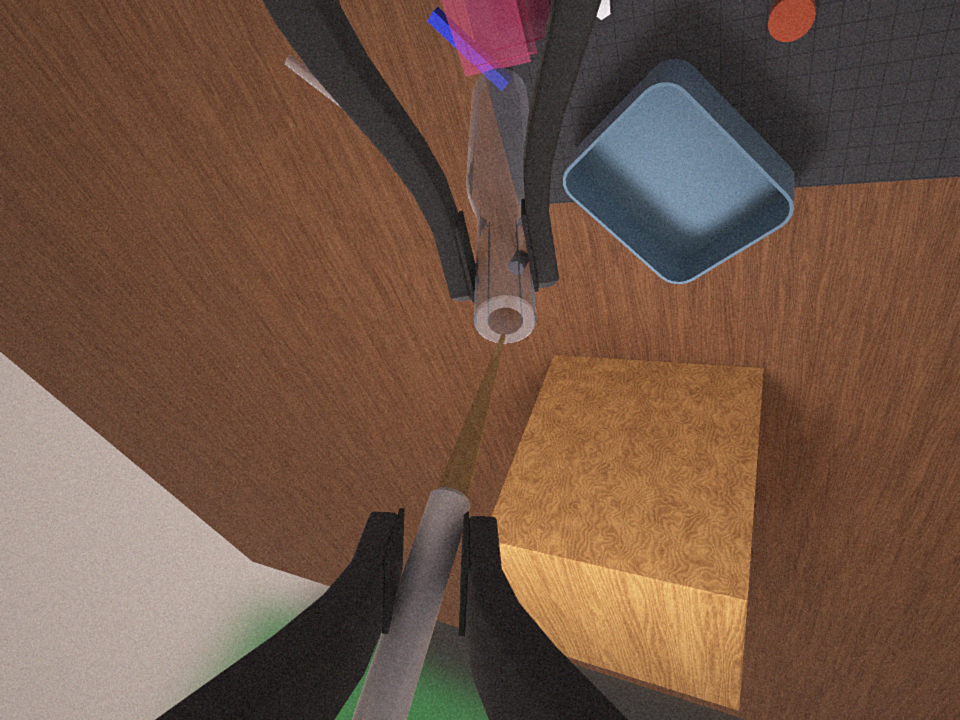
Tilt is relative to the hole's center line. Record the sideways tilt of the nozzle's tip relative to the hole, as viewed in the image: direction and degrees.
Right, 15°
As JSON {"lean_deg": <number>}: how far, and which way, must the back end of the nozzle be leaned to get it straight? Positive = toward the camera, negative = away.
{"lean_deg": 8}
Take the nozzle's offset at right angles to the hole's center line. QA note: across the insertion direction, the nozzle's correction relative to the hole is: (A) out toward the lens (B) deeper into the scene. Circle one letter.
A
